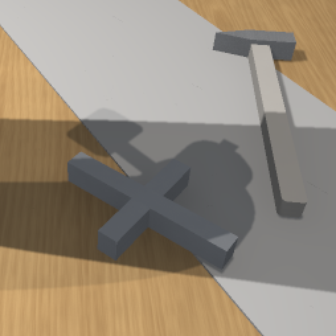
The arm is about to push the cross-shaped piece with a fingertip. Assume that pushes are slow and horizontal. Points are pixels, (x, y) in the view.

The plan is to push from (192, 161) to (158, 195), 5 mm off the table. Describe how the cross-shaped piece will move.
It slides along with almost no turn.
